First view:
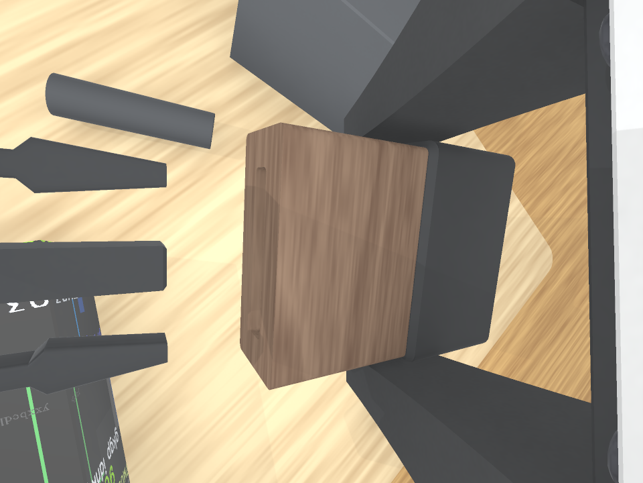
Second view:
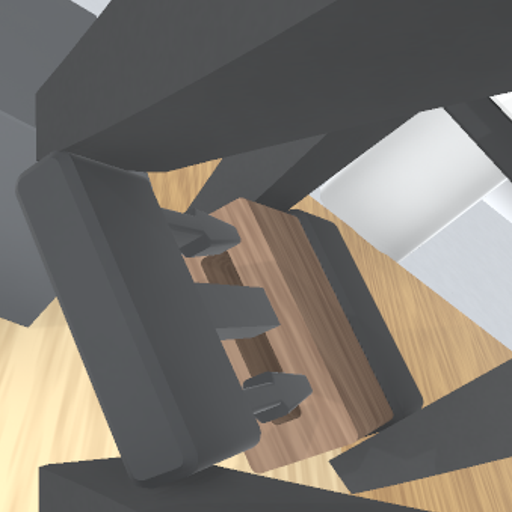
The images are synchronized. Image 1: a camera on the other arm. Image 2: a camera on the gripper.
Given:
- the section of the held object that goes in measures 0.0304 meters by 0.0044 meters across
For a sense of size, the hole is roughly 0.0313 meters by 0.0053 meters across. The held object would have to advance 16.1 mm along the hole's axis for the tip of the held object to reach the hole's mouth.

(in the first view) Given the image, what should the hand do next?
Move the held object 1 mm toward the top of the picture and 8 mm further from the camera. Then push it straight in.
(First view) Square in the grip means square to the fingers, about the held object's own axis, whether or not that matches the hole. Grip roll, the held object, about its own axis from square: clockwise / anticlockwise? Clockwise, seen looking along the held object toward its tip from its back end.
Anticlockwise
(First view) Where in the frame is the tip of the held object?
(165, 264)
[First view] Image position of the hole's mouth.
(257, 254)
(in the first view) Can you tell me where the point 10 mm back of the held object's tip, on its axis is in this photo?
(77, 268)
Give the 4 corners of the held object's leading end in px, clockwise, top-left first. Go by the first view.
(163, 164), (166, 163), (167, 364), (164, 350)
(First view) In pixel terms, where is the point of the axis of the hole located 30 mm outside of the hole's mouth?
(48, 262)
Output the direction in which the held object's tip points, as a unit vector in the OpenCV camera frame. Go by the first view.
[0.86, -0.02, 0.50]
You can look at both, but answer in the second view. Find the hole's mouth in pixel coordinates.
(249, 335)
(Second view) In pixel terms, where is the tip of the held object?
(259, 312)
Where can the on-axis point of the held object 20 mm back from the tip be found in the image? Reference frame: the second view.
(208, 313)
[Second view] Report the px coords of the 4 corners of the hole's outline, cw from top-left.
(198, 260), (225, 246), (303, 416), (273, 426)
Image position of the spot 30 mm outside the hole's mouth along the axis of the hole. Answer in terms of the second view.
(177, 340)
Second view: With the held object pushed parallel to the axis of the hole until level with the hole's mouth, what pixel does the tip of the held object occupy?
(290, 312)
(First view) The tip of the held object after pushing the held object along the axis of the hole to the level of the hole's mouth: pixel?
(273, 259)
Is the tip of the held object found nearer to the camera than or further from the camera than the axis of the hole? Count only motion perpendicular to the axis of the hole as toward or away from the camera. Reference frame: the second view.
Nearer
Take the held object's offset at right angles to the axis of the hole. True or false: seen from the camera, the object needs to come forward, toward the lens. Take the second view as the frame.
False
